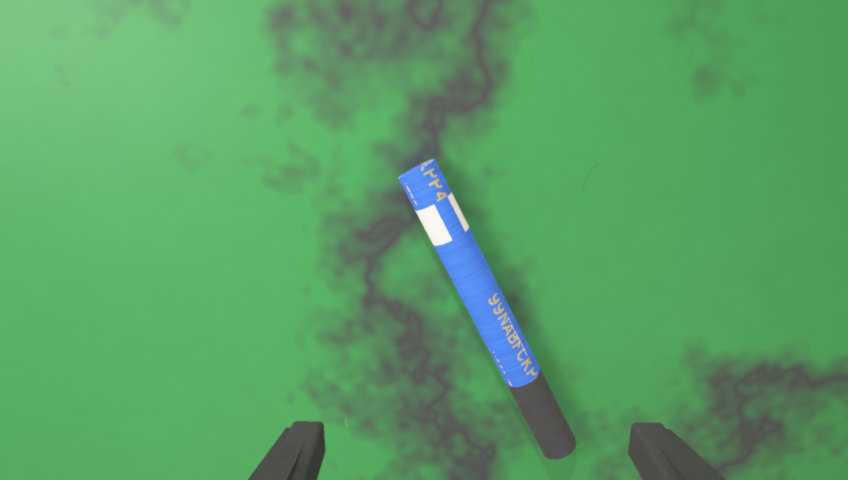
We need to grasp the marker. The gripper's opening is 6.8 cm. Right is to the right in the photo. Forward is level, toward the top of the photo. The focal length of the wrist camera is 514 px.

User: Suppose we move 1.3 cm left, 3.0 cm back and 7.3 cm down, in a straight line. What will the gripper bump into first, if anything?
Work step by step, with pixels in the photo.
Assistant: Path of the gripper's tip: (476, 437) to (424, 382)
Height above the table: 10.8 cm to 3.5 cm
Nothing is in the way.
Answer: Nothing

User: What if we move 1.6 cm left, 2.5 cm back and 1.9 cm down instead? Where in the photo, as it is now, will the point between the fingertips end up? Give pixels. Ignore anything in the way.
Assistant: (408, 473)

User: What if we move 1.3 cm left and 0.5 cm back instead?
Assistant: (420, 457)

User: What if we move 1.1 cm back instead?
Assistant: (474, 479)

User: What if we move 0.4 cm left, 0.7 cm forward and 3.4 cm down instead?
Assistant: (454, 342)
